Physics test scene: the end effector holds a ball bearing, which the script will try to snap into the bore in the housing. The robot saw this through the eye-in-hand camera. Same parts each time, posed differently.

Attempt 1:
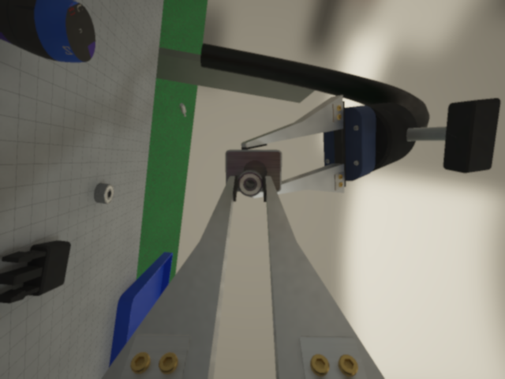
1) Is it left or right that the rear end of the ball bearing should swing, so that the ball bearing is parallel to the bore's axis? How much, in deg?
0°

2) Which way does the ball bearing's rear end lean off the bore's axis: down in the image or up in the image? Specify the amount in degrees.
2° down

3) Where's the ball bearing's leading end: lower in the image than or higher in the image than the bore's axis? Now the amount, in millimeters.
5.8 mm lower

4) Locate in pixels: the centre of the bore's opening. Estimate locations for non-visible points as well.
[254, 172]

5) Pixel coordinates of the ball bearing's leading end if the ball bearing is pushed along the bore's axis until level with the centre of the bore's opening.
[250, 180]

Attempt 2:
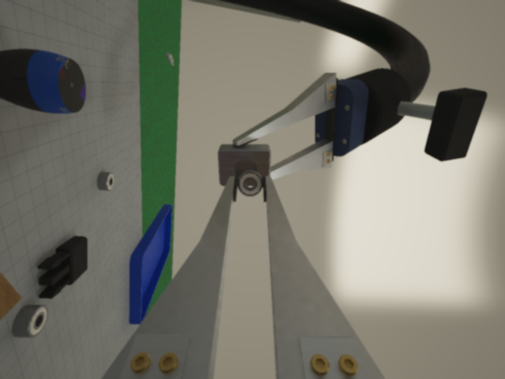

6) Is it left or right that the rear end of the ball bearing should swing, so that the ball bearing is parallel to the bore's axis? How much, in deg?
1° right

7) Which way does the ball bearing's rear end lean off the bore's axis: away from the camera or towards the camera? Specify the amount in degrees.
16° towards

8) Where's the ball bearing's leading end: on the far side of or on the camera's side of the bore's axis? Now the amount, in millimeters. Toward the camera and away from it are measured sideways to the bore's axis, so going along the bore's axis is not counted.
0.2 mm to the camera's side

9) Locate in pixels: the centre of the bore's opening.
[245, 169]

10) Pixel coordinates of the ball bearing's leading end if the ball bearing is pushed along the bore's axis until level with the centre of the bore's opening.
[250, 169]

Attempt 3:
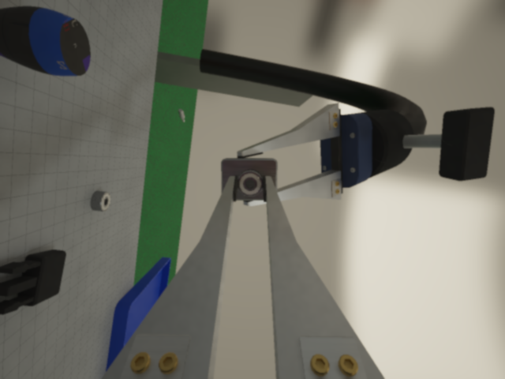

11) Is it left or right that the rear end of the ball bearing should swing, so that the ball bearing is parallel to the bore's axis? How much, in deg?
0°

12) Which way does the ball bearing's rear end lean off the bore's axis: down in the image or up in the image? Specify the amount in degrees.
0°

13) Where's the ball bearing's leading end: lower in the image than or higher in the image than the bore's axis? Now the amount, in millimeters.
0.0 mm

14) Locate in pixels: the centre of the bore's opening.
[250, 180]

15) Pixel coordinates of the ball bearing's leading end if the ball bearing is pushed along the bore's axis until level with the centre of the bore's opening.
[250, 180]
